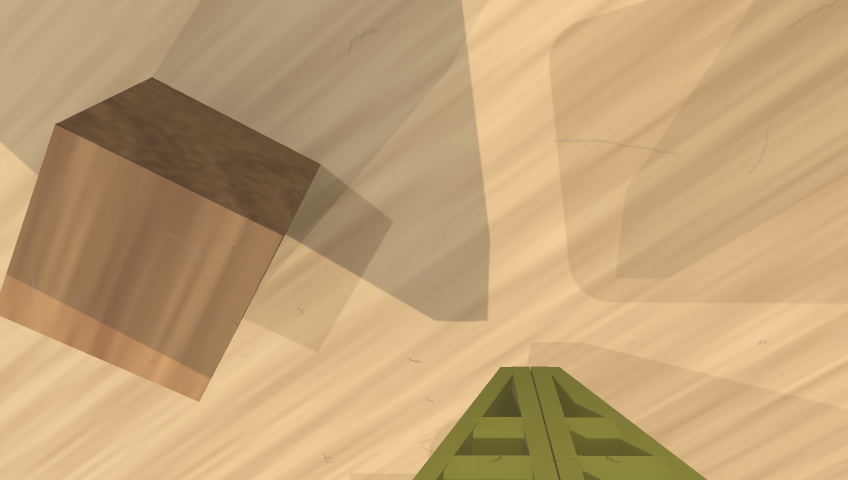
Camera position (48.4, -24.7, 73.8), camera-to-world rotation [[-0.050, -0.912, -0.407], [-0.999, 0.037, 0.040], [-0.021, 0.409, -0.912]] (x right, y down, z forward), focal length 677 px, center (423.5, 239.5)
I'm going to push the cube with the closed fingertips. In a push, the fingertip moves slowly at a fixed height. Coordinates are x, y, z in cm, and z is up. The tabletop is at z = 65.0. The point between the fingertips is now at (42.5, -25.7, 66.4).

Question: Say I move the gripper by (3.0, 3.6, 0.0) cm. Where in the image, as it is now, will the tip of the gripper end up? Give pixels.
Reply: (221, 214)

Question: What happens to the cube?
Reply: It slides, and turns counterclockwise by about 30° (seen from above).
